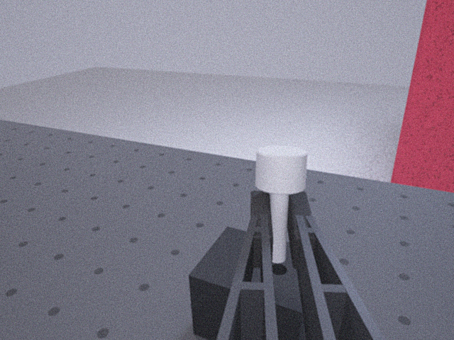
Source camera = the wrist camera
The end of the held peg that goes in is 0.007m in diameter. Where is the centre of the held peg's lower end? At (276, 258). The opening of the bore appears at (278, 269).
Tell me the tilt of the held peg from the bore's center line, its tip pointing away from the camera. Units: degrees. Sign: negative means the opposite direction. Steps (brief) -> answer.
If it were straight, the held peg would be seen about 51° from end-on
It's seen about 60° from end-on
Its back end leans 60 - 51 = 9° further from the camera, so its tip points nearer to the camera
Answer: -9
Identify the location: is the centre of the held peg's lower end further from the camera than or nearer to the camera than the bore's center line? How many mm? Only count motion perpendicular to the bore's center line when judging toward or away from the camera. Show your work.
Tip at (276, 258), bore at (278, 269)
Gap along the axis ≈ 10.5 mm
Pushed straight in, it lands at (275, 278)
Its miss has a component of 9.2 px nearer to the camera
Scale that way ≈ 1.62 px/mm
Offset = 9.2 / 1.62 = 5.7 mm
Answer: 5.7 mm nearer
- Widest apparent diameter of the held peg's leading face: 17 px
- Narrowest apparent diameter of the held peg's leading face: 9 px
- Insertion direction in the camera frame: [0.02, 0.91, 0.42]
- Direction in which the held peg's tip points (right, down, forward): [0.00, 0.97, 0.26]
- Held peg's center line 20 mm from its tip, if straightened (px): (278, 217)
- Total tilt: 10 degrees
